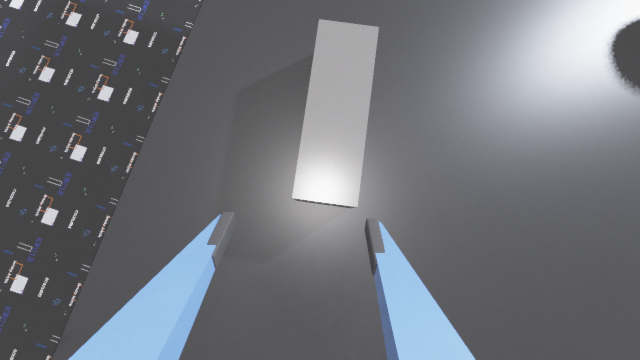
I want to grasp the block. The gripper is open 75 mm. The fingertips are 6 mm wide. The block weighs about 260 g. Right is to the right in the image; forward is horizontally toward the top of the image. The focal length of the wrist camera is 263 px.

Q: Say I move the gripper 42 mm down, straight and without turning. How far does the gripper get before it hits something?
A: All the way
